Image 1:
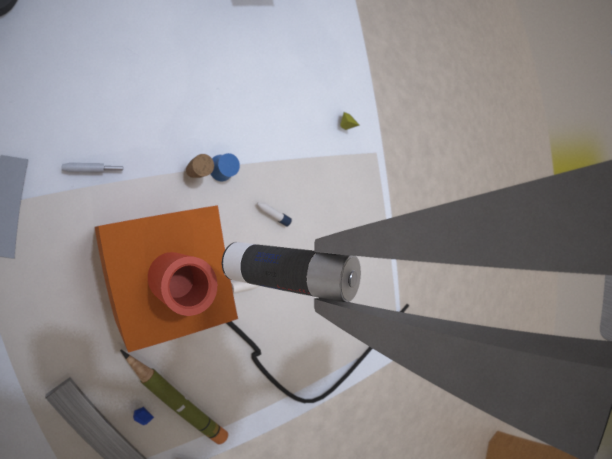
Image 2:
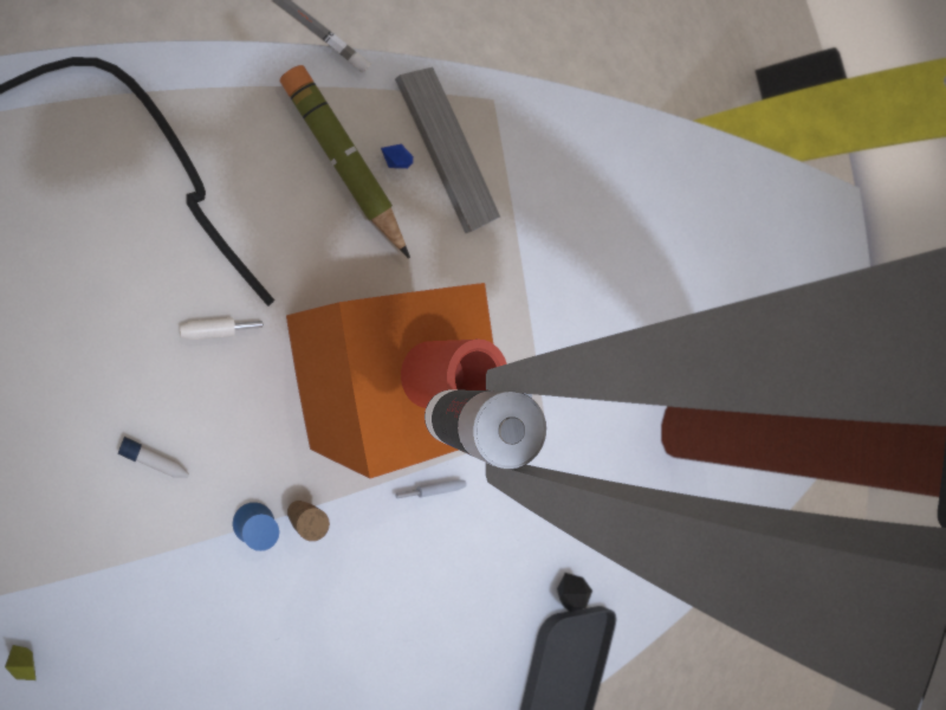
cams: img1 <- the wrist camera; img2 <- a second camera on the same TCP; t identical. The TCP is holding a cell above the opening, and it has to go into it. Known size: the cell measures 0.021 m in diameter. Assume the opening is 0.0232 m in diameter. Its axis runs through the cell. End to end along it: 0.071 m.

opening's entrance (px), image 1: (190, 286)
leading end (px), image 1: (235, 261)
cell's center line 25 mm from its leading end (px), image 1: (270, 266)
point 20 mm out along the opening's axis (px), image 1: (201, 292)
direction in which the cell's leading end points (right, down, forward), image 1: [-0.84, -0.06, 0.55]
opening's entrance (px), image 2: (479, 377)
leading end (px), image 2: (450, 416)
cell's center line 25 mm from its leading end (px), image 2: (467, 420)
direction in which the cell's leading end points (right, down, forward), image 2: [-0.27, 0.06, 0.96]
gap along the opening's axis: 12 mm
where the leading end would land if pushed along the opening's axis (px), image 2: (434, 413)
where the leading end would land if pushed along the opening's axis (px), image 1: (226, 259)
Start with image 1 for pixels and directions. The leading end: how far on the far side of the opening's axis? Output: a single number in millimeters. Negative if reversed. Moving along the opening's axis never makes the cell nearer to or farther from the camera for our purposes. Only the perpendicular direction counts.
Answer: 16
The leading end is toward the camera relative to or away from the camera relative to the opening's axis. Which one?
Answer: away
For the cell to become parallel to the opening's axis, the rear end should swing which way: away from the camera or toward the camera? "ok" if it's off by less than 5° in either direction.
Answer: toward
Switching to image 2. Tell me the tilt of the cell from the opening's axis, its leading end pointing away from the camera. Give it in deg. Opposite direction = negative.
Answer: 20
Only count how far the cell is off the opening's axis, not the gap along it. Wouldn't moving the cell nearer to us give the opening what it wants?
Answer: No
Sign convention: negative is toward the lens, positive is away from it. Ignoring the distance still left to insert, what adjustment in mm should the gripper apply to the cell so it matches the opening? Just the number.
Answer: 20
